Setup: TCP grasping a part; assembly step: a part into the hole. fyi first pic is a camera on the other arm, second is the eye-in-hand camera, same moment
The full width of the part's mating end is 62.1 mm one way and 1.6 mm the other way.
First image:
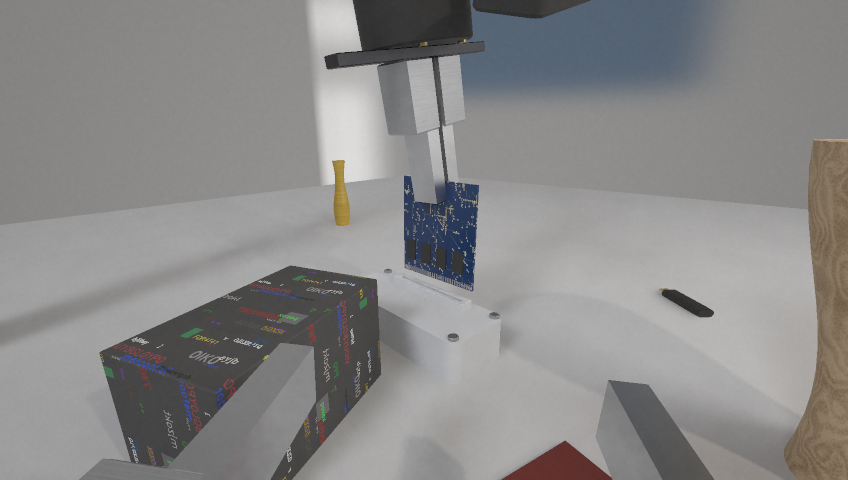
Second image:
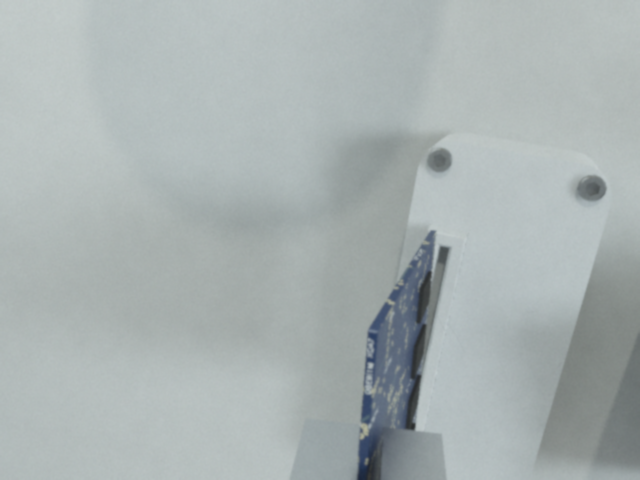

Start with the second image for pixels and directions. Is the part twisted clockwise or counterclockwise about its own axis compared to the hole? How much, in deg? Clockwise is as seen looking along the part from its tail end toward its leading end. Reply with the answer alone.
5° counterclockwise
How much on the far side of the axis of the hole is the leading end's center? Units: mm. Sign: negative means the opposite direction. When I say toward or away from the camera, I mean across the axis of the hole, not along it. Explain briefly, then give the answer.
The second image: leading end at (422,340), hole at (422,350)
The first image: leading end at (436,278), hole at (429,287)
Let g be the gap along the axis, d the offset away from the second image's camera, and s the offset to the right in the second image
s ≈ -1.0 mm
In the second image it looks -2.4 mm out along the axis: 0.45 g + 0.89 d + 0.01 s = -2.4
In the first image it looks 5.8 mm out along the axis: 0.92 g + 0.32 d - 0.23 s = 5.8
Solving: g = 8.5 mm, d = -7.0 mm
Final answer: -7.0
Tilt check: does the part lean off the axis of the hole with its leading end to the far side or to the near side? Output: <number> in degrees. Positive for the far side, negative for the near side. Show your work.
Leading end at (422,340)
50 mm back along its center line: (383,441)
If it were straight, that would be at (382,446)
The difference has a component of 5.0 px to the near side
At about 4.34 px/mm, that's 5.0 / 4.34 = 1.2 mm
Its tail end leans asin(1.2 / 50) = 1° that way, so its leading end points to the far side
Final answer: 1
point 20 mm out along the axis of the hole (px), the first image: (429,261)
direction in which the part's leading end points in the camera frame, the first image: [-0.01, 0.95, 0.31]
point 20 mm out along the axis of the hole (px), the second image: (410,383)
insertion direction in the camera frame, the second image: [0.31, -0.25, 0.92]
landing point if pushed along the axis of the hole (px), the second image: (426,328)
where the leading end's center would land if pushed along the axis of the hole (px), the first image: (436,289)
